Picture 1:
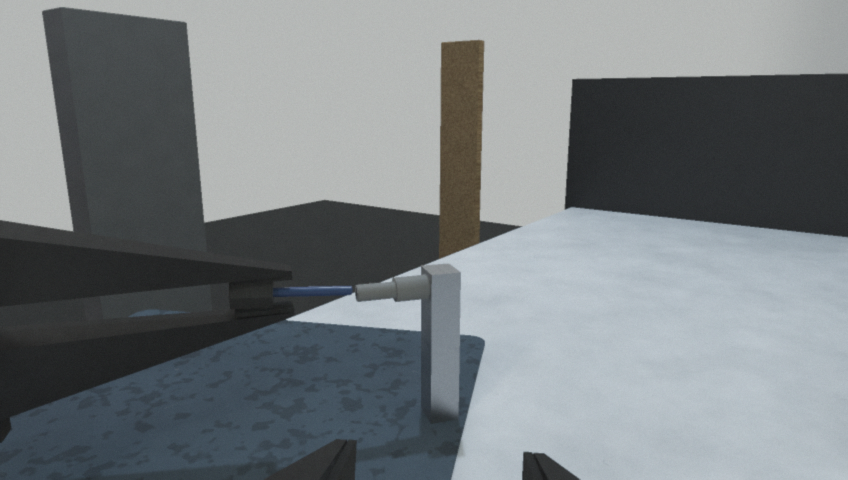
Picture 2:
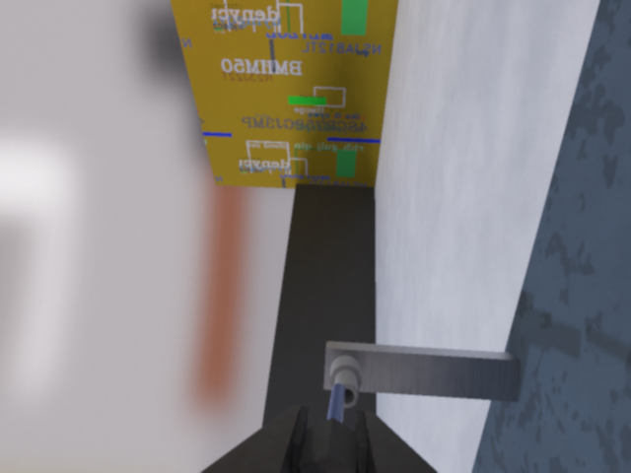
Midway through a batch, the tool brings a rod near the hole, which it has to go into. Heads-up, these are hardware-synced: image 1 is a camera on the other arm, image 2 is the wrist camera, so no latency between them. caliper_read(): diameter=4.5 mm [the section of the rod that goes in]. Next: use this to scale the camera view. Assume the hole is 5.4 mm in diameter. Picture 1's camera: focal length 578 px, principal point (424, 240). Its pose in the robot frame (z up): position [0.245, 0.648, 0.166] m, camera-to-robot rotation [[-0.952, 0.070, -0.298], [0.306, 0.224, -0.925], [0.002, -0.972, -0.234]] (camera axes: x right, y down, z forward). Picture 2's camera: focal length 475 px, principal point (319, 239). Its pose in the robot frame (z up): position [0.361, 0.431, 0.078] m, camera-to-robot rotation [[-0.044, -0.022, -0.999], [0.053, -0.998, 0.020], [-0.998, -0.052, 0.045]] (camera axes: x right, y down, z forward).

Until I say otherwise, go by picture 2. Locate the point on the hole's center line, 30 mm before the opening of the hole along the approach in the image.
(347, 428)
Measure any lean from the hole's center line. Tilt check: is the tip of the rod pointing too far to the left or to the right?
right
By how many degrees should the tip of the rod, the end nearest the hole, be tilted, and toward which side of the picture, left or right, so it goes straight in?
3° to the left
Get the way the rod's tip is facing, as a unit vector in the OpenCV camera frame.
[0.09, -0.08, 0.99]
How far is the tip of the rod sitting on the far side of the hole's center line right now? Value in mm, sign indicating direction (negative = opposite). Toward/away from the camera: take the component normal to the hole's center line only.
-3.3
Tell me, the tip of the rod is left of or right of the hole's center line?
Left
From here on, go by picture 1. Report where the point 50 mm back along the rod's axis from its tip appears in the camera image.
(244, 292)
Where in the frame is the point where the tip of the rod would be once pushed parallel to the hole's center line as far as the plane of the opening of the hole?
(357, 289)
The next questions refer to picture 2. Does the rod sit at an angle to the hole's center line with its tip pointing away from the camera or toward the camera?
Toward
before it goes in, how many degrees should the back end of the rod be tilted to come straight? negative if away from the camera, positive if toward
+6°
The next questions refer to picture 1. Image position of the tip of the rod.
(352, 290)
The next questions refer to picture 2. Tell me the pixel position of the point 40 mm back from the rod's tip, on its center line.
(330, 449)
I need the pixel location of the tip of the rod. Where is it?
(338, 388)
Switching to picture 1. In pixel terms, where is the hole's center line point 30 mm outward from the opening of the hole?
(294, 299)
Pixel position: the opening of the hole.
(356, 293)
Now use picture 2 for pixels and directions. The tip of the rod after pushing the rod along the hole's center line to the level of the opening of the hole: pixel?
(338, 386)
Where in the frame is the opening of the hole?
(346, 396)
